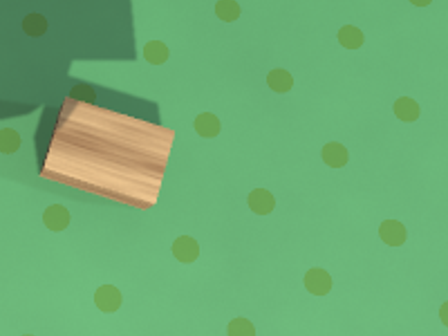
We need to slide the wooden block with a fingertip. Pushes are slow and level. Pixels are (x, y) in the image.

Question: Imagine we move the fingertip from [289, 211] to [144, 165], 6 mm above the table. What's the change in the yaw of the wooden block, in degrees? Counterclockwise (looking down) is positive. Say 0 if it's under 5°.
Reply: 0
